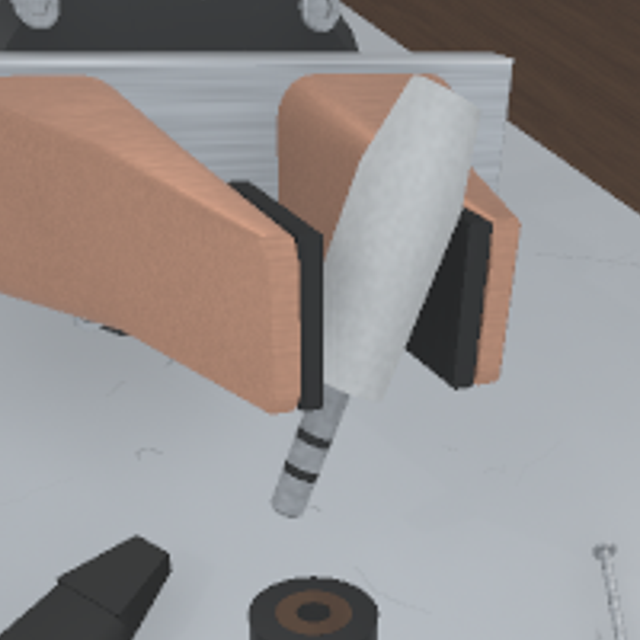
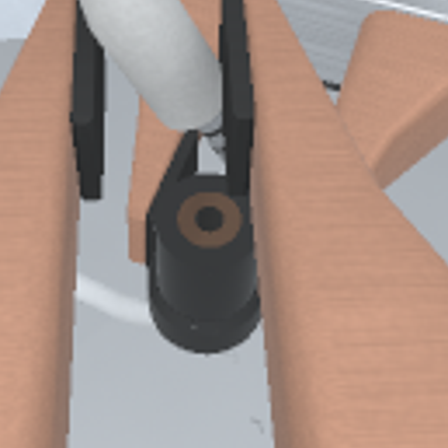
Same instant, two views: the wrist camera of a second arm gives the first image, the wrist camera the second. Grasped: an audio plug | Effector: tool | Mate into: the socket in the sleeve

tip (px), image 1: (285, 512)
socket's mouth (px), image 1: (313, 612)
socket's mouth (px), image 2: (209, 219)
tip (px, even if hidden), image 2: (236, 157)
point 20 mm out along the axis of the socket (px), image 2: (212, 130)
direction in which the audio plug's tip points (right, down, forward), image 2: [0.38, 0.60, 0.71]
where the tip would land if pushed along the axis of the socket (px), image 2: (232, 215)
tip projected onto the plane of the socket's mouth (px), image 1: (288, 620)
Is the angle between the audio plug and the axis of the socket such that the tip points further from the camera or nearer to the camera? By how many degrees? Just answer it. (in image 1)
nearer, 9.3°
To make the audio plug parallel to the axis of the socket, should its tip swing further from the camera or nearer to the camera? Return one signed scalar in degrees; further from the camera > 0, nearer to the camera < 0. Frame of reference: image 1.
9.3
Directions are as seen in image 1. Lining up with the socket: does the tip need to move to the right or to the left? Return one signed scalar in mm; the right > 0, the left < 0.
2.8
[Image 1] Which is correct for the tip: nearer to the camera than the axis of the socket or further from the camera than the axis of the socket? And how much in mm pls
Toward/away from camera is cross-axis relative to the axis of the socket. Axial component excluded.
nearer, 1.6 mm
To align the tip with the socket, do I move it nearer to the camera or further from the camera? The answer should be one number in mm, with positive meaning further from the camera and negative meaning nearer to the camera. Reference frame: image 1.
1.6
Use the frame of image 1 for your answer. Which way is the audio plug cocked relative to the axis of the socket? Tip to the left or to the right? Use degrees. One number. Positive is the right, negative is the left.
-22.0
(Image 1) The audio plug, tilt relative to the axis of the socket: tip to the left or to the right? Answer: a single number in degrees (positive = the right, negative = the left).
-22.0
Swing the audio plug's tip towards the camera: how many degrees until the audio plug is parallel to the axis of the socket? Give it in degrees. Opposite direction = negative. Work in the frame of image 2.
3.3
